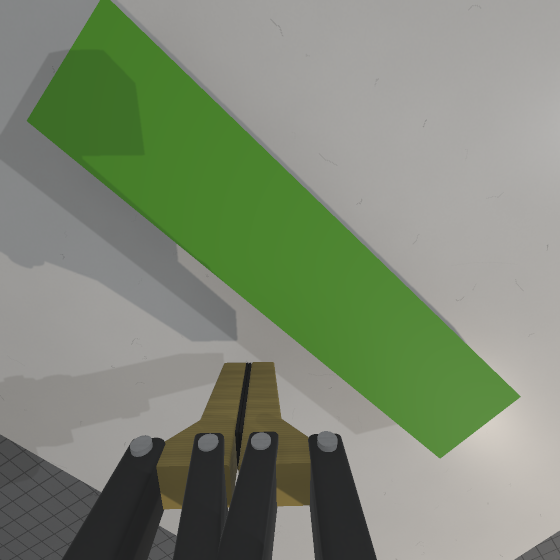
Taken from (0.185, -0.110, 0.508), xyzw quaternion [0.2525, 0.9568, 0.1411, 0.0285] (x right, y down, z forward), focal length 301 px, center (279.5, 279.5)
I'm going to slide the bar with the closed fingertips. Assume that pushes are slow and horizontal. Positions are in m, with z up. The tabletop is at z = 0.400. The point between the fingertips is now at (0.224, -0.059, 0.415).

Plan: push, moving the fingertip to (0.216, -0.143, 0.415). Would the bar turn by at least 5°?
Yes.
